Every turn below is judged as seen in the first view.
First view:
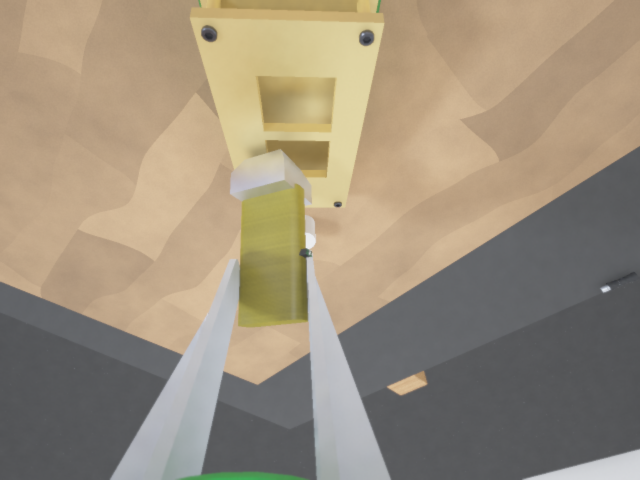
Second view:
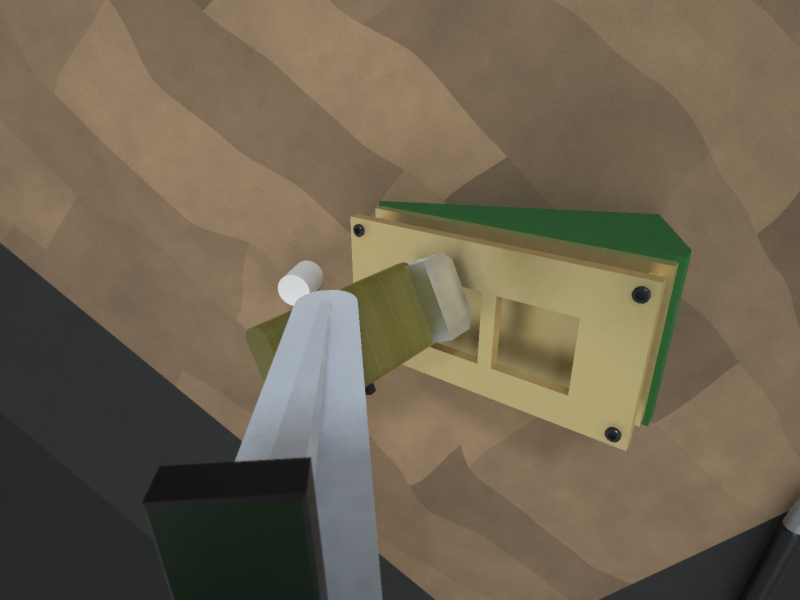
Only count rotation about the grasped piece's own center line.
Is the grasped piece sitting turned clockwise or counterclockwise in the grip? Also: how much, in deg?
counterclockwise, 26.2 degrees

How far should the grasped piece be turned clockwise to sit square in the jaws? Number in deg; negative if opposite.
26.2
